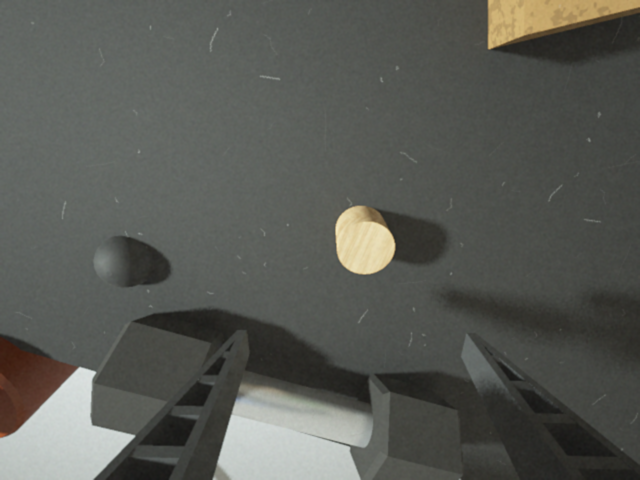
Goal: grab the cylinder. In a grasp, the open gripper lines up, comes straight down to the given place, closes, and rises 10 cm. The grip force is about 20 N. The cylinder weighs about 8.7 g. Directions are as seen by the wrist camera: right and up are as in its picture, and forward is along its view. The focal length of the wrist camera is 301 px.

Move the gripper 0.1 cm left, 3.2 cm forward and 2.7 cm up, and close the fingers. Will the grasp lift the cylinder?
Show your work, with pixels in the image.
Open fingertips: [261, 260] and [427, 262]
Their height above the table: 3.0 cm
Way in: clear.
Between the pads: nothing. They close 0.4 cm short of it.
Answer: No.
